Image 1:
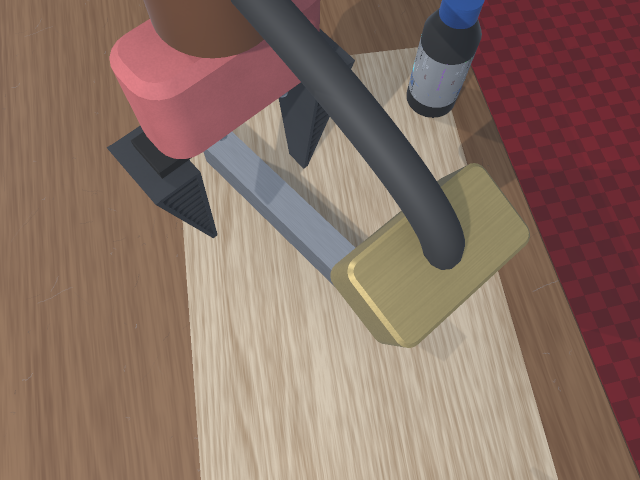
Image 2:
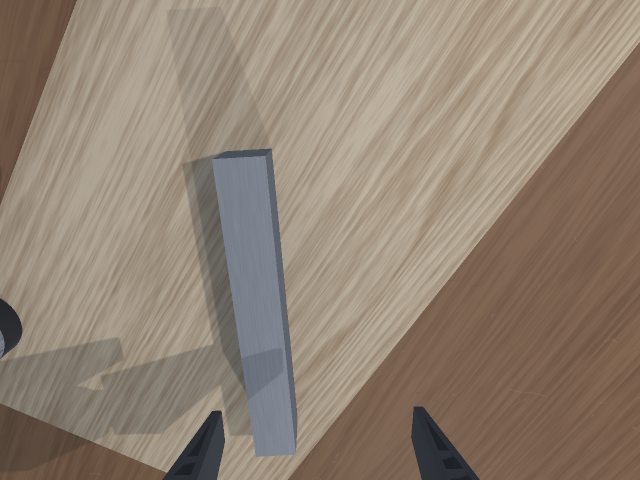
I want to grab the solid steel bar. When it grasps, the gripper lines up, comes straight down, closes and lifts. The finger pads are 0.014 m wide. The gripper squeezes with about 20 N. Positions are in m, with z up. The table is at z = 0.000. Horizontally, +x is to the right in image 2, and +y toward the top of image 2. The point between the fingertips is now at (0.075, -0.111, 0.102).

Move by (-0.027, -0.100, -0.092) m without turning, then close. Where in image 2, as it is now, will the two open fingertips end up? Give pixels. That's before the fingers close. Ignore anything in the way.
(224, 437) and (326, 434)

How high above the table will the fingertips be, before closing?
0.010 m

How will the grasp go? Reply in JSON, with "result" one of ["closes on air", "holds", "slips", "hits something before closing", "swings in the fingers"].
{"result": "swings in the fingers"}
